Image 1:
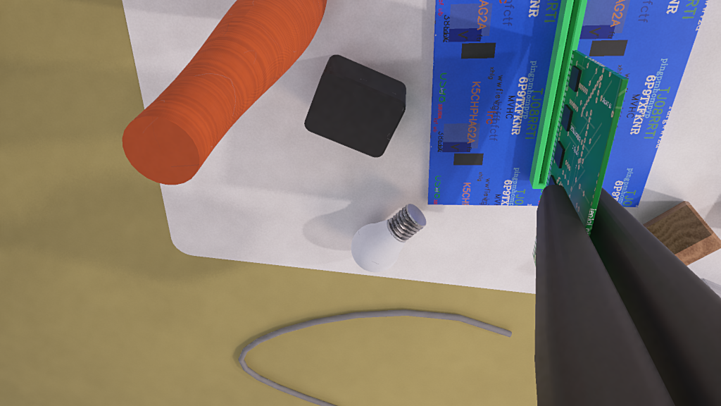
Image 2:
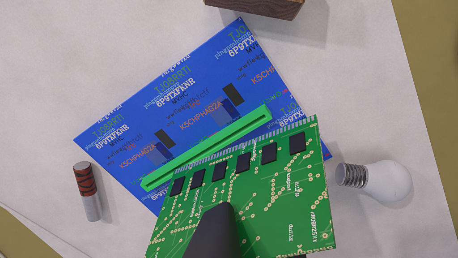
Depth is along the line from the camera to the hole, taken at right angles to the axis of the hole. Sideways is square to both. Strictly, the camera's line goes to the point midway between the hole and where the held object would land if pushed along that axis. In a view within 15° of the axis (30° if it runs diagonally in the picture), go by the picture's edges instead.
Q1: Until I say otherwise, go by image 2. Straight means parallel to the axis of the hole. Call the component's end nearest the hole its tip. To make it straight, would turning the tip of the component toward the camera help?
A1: No
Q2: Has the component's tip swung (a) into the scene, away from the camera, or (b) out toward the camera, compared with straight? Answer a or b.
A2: b
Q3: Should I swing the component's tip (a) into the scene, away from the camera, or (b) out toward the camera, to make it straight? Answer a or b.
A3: a
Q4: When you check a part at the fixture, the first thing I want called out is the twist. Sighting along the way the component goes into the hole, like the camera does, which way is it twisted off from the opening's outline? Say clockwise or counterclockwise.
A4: clockwise
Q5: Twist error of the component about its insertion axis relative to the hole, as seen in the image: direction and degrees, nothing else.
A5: clockwise 3°
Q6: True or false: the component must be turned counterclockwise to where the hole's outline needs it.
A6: True
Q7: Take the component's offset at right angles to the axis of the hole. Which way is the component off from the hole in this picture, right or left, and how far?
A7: Right, 19.4 mm
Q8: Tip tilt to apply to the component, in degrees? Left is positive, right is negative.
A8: +4°
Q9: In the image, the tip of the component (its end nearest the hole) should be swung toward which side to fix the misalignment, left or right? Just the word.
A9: left
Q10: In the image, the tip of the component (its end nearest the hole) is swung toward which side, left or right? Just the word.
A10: right
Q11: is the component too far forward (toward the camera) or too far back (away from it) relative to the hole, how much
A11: too far forward, 16.1 mm
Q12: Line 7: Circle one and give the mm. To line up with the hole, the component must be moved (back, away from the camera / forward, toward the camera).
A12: Back, away from the camera, 16.1 mm
